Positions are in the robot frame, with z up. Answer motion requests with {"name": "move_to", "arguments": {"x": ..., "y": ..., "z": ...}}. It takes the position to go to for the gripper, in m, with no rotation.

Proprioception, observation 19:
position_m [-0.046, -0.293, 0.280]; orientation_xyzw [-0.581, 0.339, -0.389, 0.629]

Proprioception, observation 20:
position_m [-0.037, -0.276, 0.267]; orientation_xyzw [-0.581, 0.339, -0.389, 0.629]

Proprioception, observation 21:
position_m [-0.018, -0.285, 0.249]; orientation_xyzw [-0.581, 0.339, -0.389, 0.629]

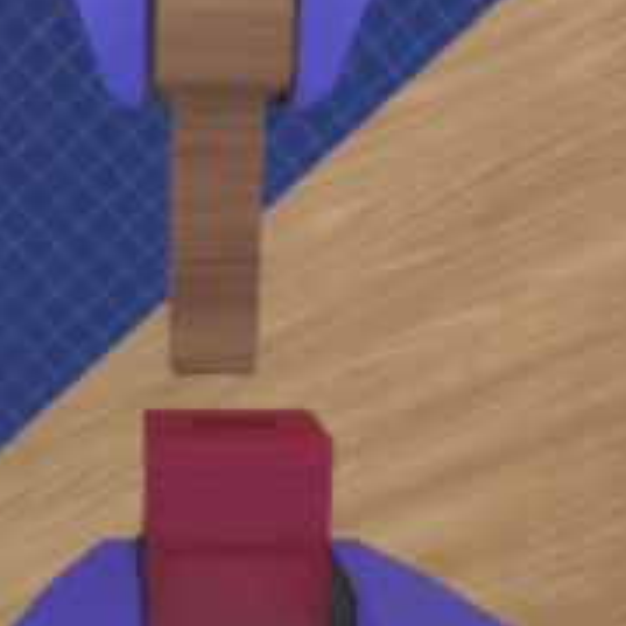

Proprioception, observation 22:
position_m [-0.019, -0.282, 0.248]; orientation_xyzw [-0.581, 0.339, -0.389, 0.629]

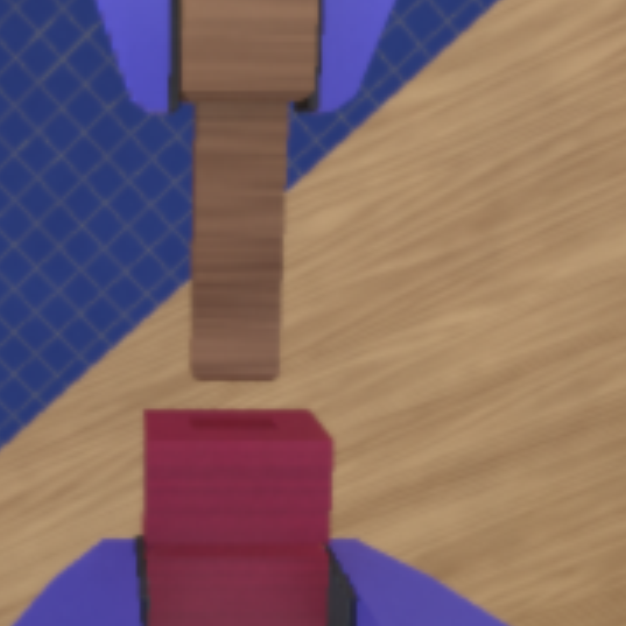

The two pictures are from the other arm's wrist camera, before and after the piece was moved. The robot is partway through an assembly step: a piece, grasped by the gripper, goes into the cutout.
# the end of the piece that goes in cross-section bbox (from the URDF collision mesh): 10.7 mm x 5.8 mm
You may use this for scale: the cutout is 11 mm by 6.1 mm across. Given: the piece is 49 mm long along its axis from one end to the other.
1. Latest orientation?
[-0.581, 0.339, -0.389, 0.629]
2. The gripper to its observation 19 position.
{"name": "move_to", "arguments": {"x": -0.046, "y": -0.293, "z": 0.280}}
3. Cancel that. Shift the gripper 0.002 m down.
{"name": "move_to", "arguments": {"x": -0.019, "y": -0.282, "z": 0.246}}
